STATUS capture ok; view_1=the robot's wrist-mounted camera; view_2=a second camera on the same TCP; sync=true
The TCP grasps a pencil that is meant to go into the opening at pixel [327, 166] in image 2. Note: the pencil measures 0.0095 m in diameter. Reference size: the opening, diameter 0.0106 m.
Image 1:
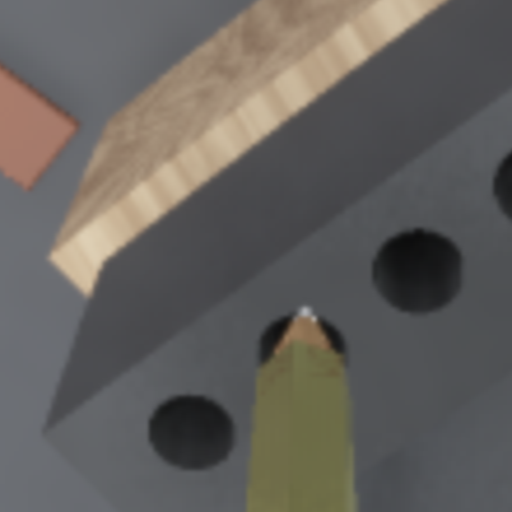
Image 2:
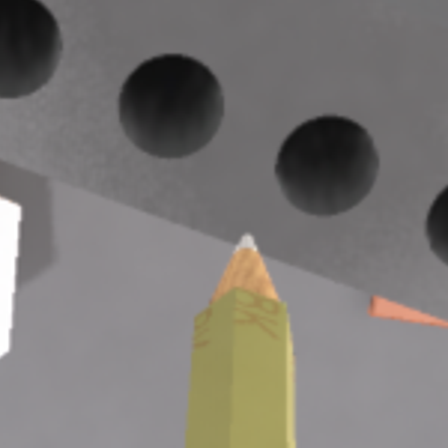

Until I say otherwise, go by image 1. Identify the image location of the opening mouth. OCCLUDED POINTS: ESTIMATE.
(302, 354)
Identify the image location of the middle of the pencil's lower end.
(305, 311)
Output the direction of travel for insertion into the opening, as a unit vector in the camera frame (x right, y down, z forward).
[0.04, -0.49, 0.87]
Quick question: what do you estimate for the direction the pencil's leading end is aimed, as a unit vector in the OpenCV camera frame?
[0.01, -0.39, 0.92]
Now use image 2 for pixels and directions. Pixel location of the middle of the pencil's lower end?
(246, 239)
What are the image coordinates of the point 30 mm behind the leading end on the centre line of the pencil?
(242, 380)
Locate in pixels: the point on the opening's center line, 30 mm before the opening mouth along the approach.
(372, 285)
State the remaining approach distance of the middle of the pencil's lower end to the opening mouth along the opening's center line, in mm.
8.6 mm
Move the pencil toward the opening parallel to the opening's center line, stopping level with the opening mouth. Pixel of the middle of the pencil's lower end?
(238, 206)
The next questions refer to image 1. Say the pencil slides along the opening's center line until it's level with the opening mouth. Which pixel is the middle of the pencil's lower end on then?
(308, 278)
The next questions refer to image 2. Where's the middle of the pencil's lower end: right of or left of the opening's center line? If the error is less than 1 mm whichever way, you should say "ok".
left
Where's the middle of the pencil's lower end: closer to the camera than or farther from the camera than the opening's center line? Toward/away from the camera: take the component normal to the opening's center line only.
farther
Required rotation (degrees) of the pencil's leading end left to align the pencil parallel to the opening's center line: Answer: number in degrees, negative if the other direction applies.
6
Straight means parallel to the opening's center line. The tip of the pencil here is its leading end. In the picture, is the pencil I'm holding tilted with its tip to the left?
No
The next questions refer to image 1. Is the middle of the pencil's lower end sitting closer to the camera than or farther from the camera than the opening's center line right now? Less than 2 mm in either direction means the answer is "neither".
closer
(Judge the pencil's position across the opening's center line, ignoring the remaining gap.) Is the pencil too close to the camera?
Yes.
